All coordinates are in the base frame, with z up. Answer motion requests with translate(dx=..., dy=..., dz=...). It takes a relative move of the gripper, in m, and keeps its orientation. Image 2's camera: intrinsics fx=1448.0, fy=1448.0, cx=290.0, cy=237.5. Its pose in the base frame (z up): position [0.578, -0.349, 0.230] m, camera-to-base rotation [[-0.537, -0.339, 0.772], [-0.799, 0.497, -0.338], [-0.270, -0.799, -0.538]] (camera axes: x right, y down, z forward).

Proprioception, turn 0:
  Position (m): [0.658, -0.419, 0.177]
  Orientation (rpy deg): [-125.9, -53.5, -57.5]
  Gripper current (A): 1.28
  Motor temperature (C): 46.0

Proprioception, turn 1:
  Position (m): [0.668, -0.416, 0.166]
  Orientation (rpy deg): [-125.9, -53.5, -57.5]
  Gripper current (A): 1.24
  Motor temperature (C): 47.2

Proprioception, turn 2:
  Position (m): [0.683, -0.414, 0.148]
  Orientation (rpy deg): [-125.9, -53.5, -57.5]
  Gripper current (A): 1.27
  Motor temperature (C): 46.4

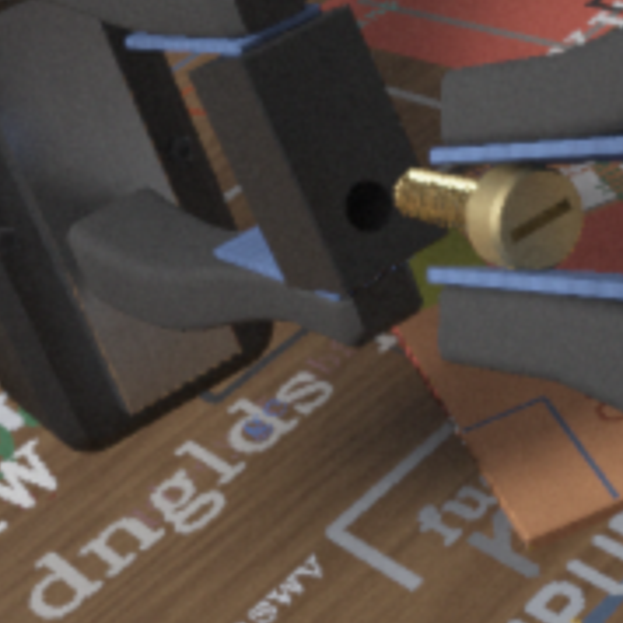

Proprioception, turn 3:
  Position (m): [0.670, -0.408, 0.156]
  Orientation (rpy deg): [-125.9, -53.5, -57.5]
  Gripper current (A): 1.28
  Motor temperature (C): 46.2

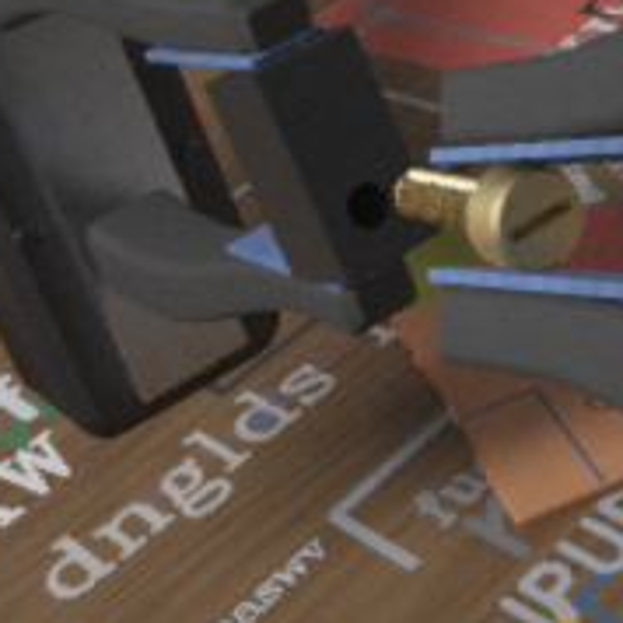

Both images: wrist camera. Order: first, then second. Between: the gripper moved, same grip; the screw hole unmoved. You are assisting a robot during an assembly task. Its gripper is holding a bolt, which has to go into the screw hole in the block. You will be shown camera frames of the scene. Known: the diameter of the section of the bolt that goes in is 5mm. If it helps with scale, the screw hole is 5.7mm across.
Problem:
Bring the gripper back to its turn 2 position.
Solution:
translate(dx=0.013, dy=-0.006, dz=-0.008)
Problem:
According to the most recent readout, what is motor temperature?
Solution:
46.2 C
